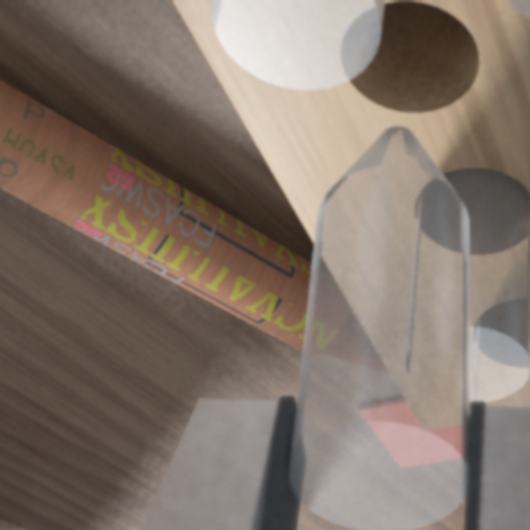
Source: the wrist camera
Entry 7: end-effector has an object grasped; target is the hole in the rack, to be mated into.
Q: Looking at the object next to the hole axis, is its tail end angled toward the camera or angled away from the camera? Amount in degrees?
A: 6 degrees toward

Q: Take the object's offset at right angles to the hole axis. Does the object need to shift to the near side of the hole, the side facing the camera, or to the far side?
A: far

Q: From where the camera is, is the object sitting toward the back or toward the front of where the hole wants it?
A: front

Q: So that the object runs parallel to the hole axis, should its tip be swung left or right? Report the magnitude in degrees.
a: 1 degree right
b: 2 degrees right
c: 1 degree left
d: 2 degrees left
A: b

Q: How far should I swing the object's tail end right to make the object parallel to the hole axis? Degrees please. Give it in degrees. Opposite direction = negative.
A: -2

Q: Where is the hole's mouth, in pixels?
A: (410, 59)

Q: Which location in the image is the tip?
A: (398, 140)

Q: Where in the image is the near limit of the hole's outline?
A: (415, 1)

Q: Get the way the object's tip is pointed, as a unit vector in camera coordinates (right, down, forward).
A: [0.00, -0.78, 0.62]

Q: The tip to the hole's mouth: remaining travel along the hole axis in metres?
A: 0.0185 m

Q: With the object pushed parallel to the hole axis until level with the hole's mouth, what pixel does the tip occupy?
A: (408, 30)

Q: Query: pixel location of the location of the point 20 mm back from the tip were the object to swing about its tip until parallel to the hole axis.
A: (384, 278)
